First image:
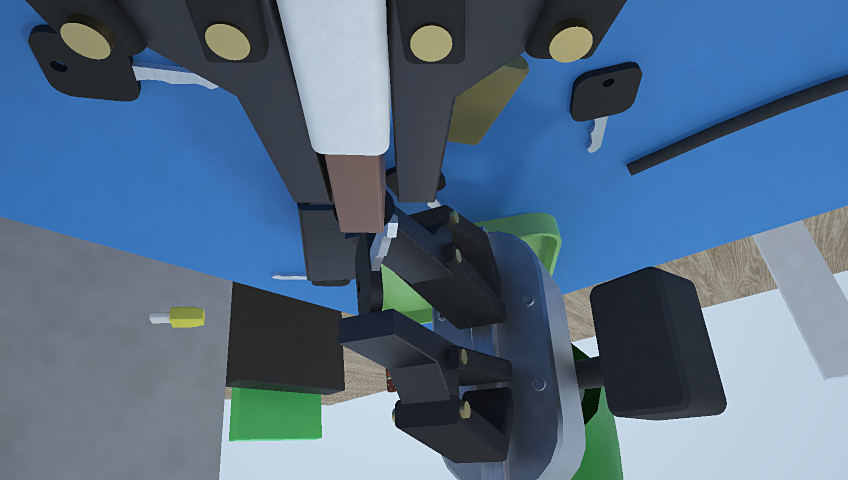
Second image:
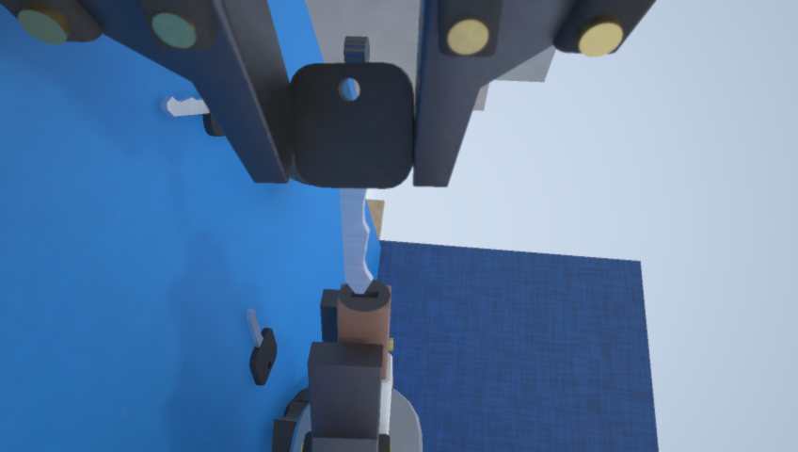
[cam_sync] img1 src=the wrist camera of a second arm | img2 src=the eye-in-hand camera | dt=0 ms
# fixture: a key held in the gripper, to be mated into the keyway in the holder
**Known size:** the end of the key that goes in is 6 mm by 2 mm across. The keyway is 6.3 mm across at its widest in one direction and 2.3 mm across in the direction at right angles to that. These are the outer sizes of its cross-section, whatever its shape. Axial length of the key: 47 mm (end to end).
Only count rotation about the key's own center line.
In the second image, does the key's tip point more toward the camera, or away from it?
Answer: away
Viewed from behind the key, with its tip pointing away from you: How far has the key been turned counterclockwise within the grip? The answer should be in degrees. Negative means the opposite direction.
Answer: -7
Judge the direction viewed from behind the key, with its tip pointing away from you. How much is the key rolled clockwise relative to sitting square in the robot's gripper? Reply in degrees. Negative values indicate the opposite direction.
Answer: 7
